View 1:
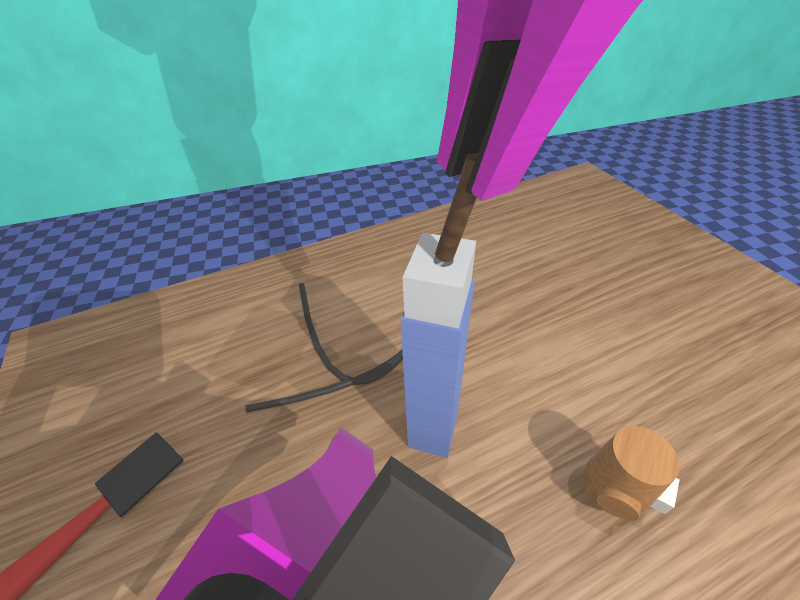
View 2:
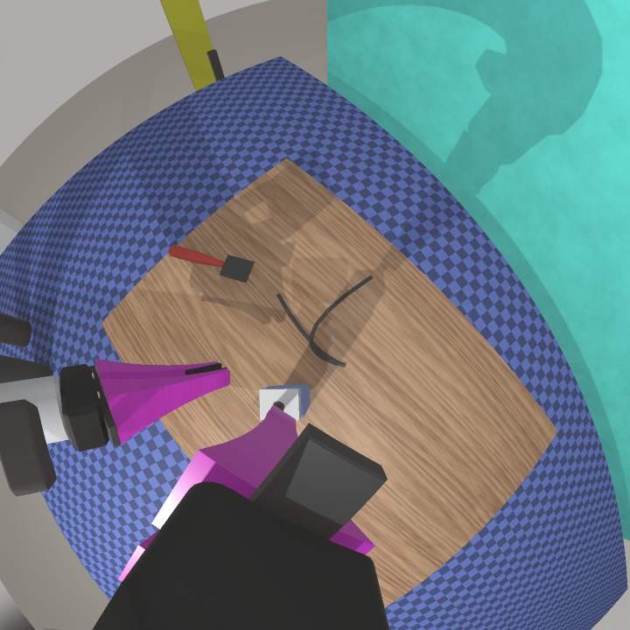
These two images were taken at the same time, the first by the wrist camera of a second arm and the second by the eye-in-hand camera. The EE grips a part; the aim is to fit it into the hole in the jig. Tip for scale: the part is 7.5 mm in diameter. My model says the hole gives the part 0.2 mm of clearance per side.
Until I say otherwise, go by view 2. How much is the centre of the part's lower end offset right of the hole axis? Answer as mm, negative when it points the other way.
1.3
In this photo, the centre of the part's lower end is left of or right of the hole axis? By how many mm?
1.3 mm right
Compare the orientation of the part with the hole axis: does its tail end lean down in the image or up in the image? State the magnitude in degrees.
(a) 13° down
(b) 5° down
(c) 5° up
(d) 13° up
a
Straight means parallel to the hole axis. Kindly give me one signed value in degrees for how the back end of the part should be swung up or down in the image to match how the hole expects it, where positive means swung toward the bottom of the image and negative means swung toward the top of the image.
-13°
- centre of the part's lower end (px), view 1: [444, 256]
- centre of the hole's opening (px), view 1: [443, 260]
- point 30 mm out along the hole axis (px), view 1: [446, 190]
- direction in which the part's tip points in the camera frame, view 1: [-0.18, 0.65, 0.74]
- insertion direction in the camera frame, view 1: [0.04, 0.69, 0.72]
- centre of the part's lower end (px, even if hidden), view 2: [279, 406]
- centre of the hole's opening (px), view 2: [277, 406]
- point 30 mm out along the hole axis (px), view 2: [270, 410]
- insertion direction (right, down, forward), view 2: [0.03, 0.22, 0.97]
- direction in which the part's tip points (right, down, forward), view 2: [0.00, 0.00, 1.00]
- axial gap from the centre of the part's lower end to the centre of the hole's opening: 0.8 mm
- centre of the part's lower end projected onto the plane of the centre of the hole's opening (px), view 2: [279, 406]
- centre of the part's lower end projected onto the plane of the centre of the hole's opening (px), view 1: [443, 258]
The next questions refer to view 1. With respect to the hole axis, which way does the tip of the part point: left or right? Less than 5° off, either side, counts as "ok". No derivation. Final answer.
left
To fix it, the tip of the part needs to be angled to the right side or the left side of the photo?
It needs to be angled to the right side.
